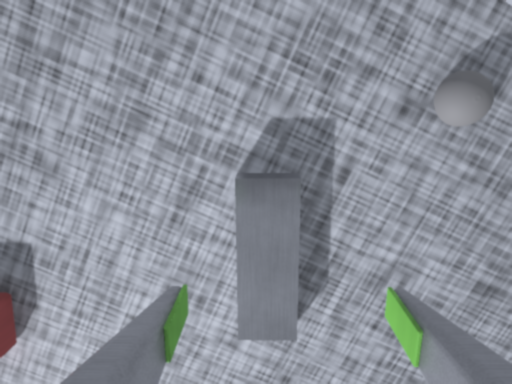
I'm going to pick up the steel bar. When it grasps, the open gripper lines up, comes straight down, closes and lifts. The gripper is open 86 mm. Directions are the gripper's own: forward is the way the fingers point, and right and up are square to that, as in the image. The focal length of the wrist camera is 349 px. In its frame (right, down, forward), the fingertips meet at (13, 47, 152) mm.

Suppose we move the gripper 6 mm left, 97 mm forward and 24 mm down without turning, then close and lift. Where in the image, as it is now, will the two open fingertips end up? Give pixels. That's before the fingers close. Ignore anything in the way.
(210, 258) and (329, 259)

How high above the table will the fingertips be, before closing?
13 mm

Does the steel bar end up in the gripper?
Yes.
